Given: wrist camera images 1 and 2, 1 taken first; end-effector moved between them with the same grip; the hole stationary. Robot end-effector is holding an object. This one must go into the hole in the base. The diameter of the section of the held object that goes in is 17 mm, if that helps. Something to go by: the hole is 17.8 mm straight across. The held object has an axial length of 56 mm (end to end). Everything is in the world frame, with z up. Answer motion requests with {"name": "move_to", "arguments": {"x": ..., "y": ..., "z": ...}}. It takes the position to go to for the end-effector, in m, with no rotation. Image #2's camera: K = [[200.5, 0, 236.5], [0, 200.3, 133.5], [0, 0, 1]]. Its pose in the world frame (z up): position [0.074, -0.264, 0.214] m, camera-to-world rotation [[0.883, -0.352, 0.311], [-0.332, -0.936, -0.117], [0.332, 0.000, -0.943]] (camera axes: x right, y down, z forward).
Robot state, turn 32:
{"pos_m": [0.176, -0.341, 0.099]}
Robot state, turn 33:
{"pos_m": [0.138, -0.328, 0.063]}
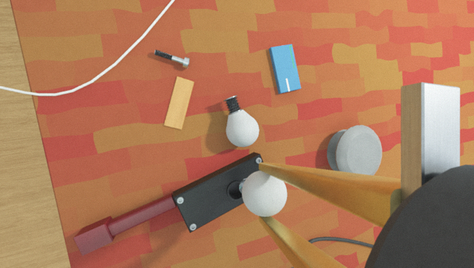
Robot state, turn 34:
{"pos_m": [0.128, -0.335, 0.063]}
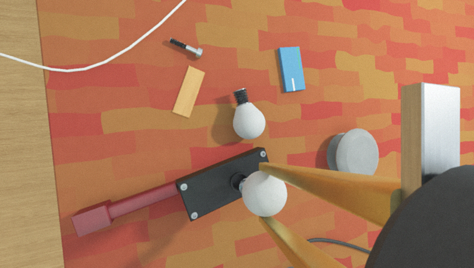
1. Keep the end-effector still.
{"name": "move_to", "arguments": {"x": 0.128, "y": -0.335, "z": 0.063}}
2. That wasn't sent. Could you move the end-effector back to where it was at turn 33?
{"name": "move_to", "arguments": {"x": 0.138, "y": -0.328, "z": 0.063}}
